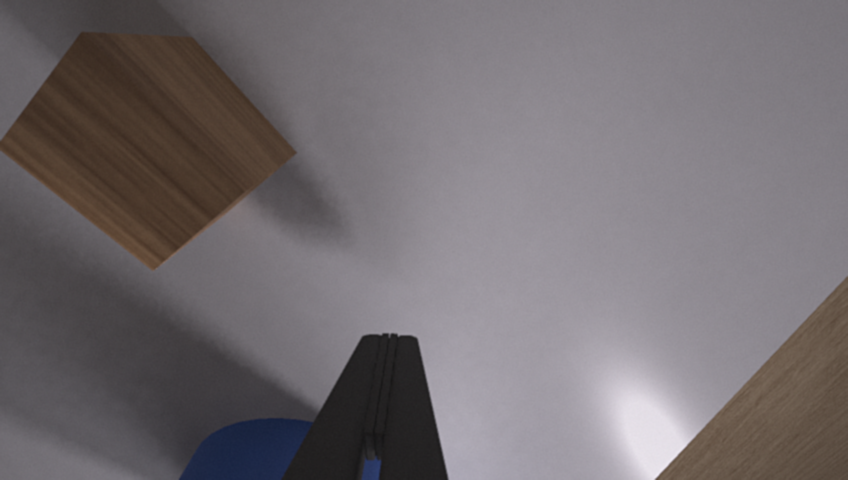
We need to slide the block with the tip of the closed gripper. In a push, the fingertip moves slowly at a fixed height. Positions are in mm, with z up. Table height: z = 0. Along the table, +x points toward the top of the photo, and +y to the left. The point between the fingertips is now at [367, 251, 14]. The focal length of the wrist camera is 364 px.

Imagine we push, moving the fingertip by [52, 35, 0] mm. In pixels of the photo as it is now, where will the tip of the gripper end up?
[188, 127]

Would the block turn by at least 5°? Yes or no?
Yes
